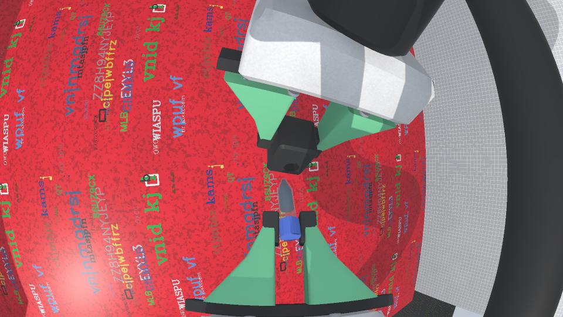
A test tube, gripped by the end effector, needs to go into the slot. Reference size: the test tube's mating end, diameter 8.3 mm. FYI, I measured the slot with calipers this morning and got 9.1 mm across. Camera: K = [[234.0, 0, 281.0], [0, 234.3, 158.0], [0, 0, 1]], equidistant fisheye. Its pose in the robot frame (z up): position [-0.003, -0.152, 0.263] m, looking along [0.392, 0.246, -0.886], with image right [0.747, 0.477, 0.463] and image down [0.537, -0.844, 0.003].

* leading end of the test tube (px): (283, 179)
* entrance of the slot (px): (291, 167)
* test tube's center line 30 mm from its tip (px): (289, 228)
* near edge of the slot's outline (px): (291, 163)
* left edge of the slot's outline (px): (283, 167)
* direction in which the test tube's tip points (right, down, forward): [-0.10, -0.75, 0.65]
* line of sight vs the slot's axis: 60 degrees
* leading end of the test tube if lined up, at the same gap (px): (291, 178)
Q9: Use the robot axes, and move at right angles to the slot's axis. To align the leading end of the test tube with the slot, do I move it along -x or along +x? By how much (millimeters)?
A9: +x, 3.4 mm
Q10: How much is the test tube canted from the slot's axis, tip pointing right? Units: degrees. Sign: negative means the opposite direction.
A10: -5
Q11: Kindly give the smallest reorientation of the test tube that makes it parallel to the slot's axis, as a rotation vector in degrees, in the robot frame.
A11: [9, 3, 0]
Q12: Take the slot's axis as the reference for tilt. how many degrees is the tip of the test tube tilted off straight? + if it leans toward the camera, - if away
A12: -8°
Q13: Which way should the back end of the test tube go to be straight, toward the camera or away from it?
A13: Away from the camera, by 8°.
